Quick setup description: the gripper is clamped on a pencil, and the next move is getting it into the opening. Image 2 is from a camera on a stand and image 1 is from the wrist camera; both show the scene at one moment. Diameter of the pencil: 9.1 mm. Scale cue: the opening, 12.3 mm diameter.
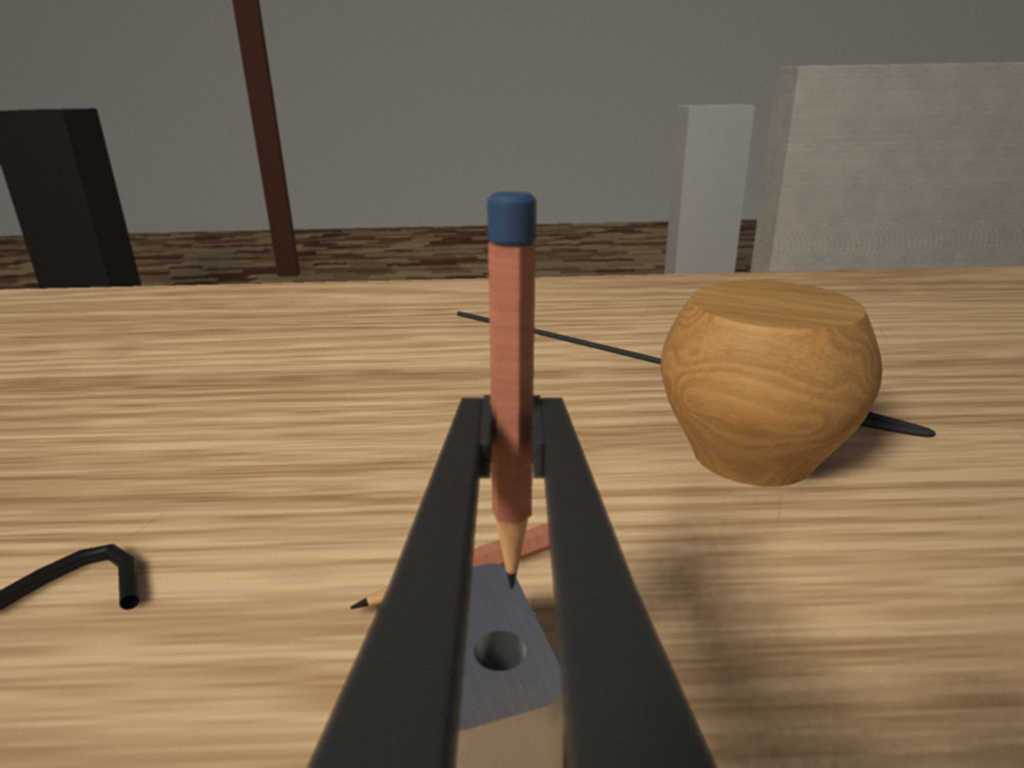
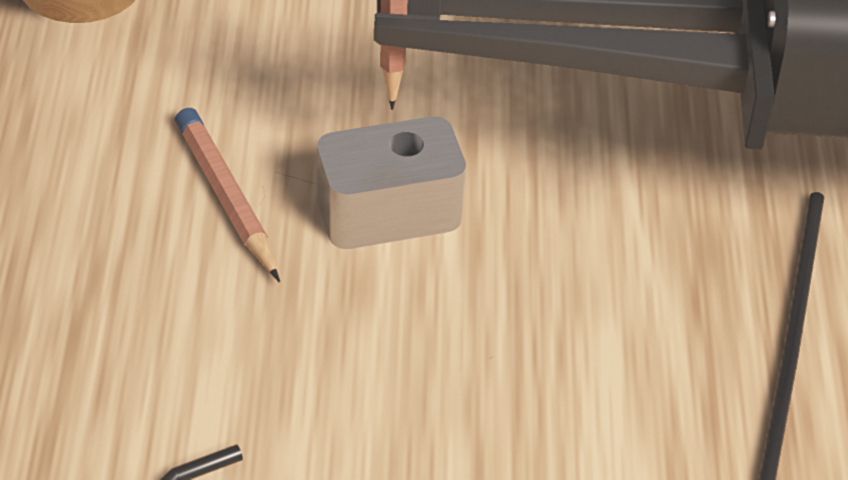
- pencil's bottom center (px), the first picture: (511, 587)
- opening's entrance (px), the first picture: (499, 650)
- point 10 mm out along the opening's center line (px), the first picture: (498, 617)
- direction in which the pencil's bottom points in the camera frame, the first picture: [0.00, 0.92, 0.40]
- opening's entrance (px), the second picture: (406, 144)
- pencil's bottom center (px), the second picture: (392, 109)
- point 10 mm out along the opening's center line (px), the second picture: (407, 124)
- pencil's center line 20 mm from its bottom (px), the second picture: (392, 66)
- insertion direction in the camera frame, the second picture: [-0.04, 0.67, 0.74]
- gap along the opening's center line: 14 mm
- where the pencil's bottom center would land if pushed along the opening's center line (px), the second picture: (391, 137)
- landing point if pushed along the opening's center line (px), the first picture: (512, 631)
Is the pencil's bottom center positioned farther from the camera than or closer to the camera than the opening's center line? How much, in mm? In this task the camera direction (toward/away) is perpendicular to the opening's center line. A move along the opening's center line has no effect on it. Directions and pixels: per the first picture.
6 mm farther
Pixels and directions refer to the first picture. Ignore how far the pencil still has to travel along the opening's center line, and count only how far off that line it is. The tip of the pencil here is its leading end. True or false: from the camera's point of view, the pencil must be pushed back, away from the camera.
False
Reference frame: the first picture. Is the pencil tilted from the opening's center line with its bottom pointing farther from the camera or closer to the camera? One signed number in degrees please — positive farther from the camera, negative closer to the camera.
-1
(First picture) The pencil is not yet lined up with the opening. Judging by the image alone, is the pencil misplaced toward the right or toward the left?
Toward the right
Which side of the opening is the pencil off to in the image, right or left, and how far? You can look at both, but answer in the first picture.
Right, 3 mm
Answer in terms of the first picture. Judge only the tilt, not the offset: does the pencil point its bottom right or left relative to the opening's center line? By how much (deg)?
1° left
